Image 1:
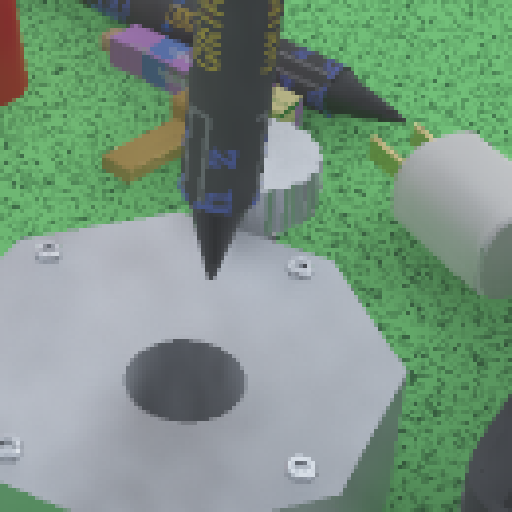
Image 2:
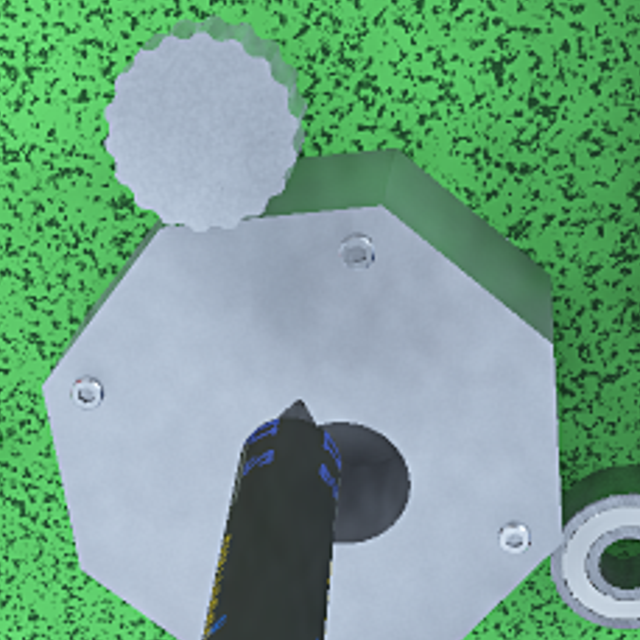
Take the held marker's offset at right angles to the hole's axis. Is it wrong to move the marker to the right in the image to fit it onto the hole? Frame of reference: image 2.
No
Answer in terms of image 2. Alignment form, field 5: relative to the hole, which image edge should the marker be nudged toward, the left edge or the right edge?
Right edge
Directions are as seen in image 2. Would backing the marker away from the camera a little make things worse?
No
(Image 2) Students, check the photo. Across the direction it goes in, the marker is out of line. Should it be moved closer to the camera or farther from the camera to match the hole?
Farther
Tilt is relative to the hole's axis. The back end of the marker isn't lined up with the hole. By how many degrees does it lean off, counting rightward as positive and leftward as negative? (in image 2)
+3°
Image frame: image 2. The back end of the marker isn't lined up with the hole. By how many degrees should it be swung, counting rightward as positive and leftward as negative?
-3°
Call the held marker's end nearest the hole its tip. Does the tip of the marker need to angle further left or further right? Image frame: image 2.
Further right
